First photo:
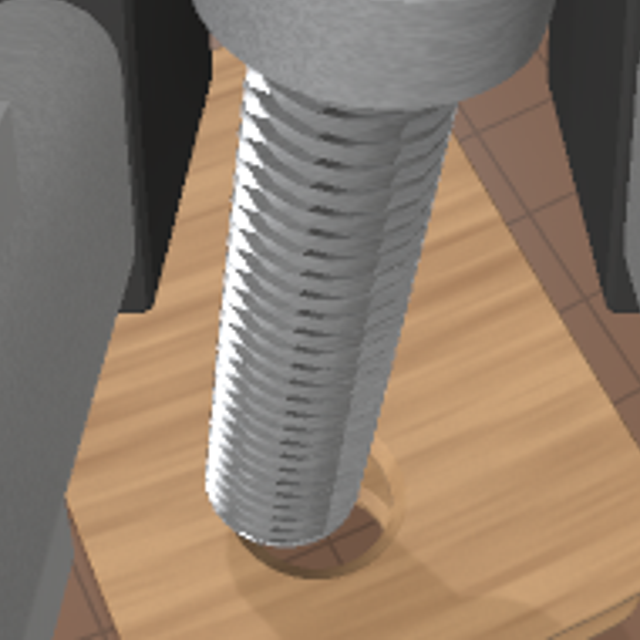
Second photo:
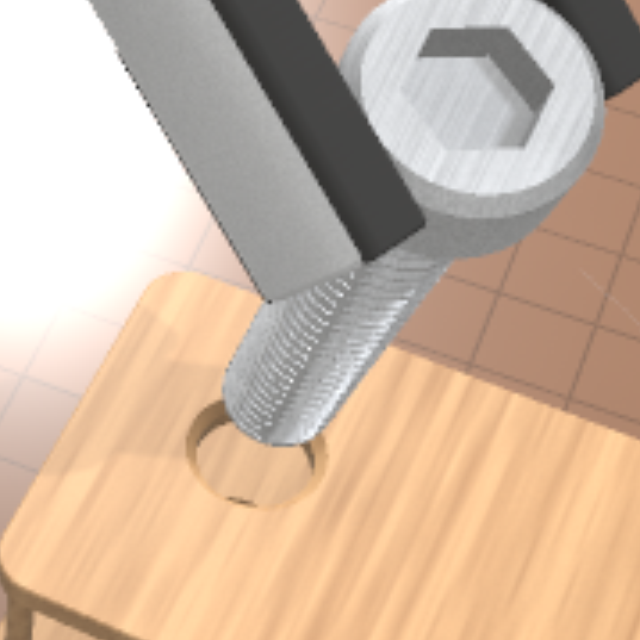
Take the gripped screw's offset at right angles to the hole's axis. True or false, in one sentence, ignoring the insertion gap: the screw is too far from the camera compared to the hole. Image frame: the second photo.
True, it is too far from the camera.
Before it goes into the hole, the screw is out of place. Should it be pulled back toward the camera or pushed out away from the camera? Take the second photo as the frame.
Pulled back
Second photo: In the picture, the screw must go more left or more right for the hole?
More left
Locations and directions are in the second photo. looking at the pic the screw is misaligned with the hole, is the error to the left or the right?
to the right
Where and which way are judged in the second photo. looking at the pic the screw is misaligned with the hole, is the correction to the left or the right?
to the left
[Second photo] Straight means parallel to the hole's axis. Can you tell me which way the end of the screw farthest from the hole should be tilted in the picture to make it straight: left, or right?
Left
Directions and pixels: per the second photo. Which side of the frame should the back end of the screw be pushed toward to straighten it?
Left
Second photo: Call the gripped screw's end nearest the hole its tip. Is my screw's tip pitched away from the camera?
Yes.
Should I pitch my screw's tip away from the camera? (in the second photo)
No.
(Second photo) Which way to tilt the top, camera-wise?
Away from the camera.
